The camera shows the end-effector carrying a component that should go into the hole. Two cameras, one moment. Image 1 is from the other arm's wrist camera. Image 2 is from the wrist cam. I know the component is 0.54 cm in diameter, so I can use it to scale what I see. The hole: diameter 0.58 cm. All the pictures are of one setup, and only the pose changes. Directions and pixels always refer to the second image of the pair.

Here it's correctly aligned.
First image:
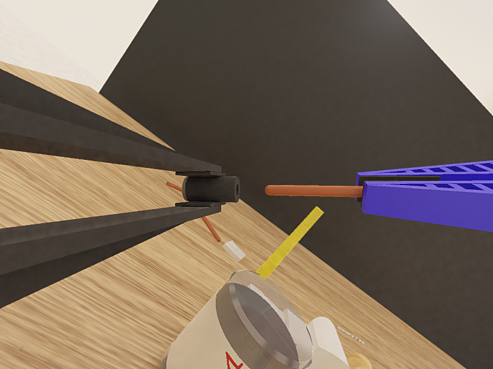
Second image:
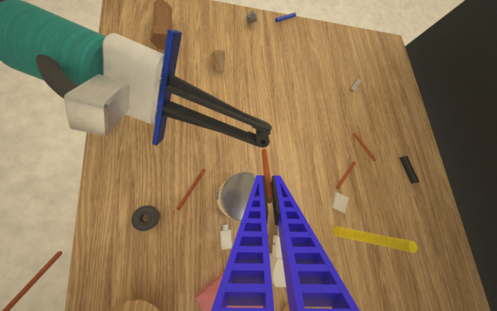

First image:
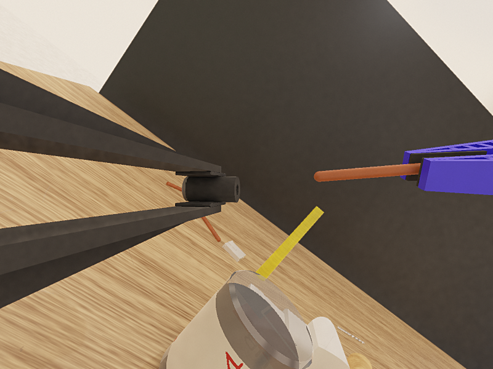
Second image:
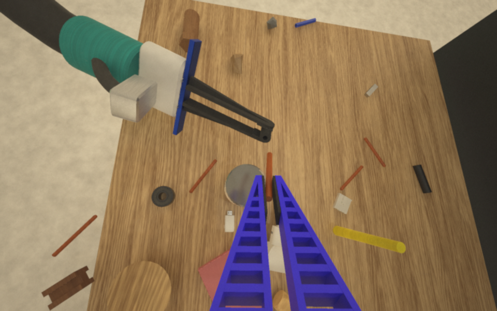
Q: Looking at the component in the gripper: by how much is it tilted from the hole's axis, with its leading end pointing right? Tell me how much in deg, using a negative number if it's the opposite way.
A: -1.5
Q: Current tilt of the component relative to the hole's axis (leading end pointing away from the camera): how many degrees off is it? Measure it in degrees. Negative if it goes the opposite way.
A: 4.8
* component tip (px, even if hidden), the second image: (269, 153)
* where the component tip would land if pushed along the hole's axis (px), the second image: (271, 134)
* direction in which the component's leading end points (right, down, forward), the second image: [0.11, -0.50, 0.86]
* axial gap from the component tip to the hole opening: 39.6 mm

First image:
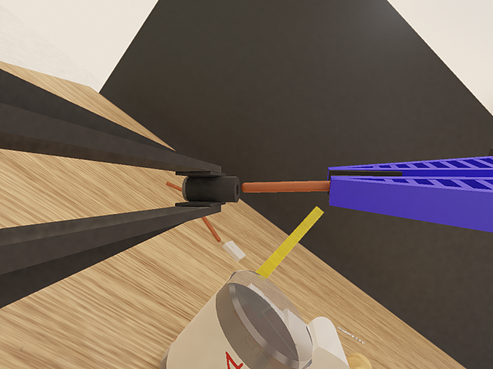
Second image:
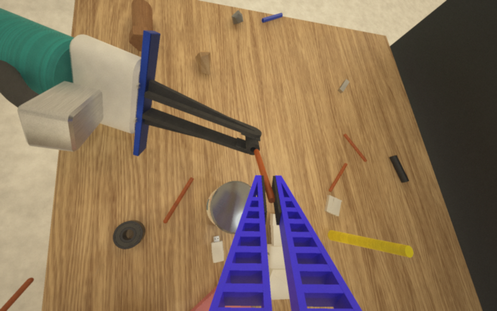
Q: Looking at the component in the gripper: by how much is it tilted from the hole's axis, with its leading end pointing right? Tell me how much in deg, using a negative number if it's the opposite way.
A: -4.9
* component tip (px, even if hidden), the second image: (256, 150)
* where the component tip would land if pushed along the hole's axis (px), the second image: (256, 149)
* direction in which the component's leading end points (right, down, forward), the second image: [-0.14, -0.56, 0.82]
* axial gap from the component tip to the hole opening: 1.4 mm
